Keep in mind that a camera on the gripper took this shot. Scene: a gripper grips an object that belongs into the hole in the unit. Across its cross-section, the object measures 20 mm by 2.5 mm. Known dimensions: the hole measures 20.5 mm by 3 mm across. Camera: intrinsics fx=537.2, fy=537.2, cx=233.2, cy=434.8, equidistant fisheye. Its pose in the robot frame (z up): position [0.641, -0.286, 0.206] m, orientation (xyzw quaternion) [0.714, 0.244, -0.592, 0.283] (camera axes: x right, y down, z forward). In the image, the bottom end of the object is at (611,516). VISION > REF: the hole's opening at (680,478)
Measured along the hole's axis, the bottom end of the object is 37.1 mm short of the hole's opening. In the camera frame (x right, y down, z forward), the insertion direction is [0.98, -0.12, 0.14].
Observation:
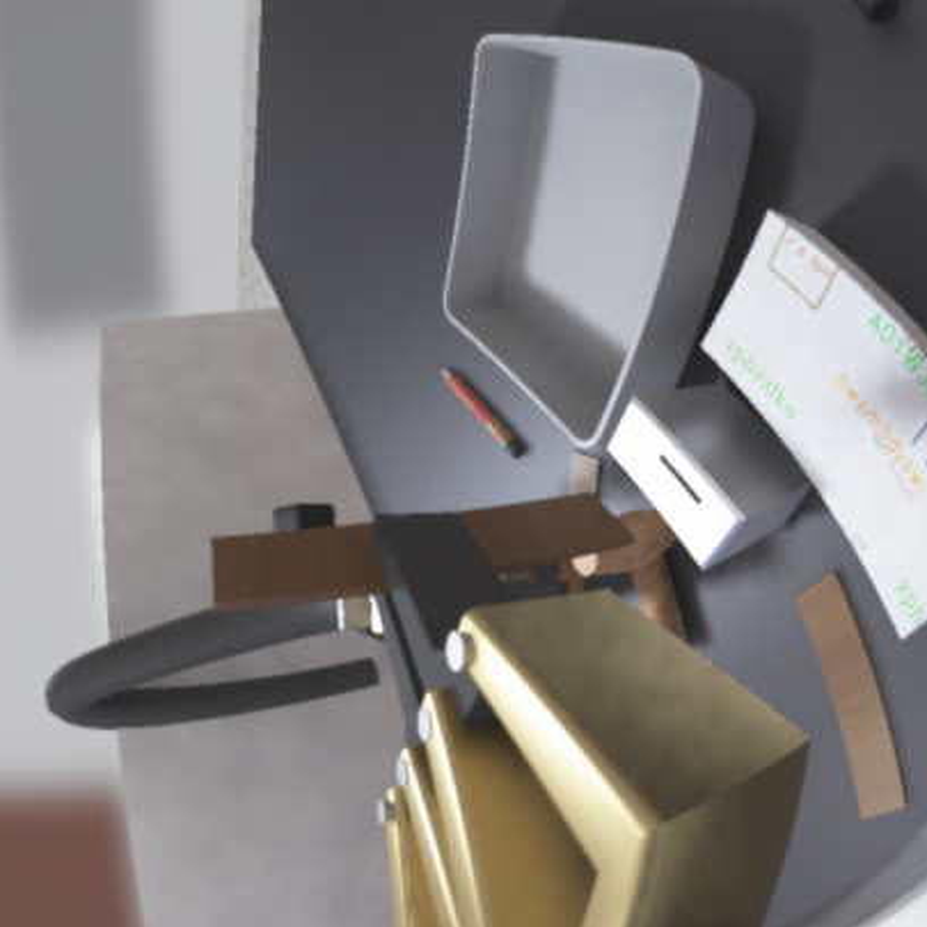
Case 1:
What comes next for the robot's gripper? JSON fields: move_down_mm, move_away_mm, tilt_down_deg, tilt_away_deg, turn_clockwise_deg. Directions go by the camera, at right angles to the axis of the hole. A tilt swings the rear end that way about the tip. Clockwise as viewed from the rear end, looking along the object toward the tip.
{"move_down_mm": -4.0, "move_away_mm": 2.6, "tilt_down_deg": 4, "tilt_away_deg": -6, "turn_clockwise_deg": 14}

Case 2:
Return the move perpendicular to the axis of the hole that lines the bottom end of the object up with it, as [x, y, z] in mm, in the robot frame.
[-4.8, -0.3, 0.0]

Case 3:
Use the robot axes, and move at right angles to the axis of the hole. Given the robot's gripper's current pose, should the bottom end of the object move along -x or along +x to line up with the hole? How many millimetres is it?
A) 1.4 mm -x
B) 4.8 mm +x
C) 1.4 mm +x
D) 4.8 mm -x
D
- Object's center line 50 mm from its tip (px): (430,548)
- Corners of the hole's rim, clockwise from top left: (661,451), (703,500), (698,507), (657,458)
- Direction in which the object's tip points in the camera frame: [1.00, -0.08, 0.02]
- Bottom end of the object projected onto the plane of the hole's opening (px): (689,490)
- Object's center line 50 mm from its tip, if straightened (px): (443,563)
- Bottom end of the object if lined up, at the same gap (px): (600,503)
